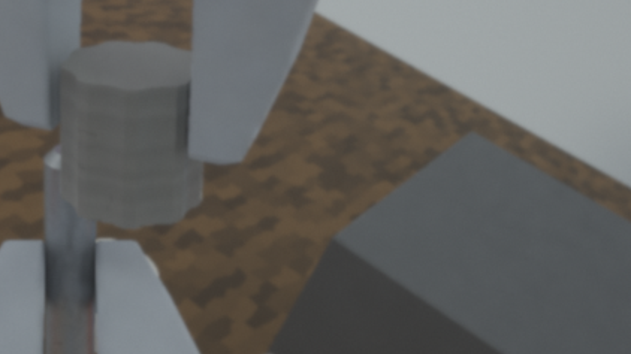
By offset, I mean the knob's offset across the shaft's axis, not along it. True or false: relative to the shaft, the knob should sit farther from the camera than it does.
True
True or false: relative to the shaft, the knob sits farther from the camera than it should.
False
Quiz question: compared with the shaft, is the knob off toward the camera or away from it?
Toward it
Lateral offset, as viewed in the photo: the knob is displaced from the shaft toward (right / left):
Right
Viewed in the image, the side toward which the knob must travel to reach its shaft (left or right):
Left
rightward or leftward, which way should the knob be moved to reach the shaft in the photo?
leftward
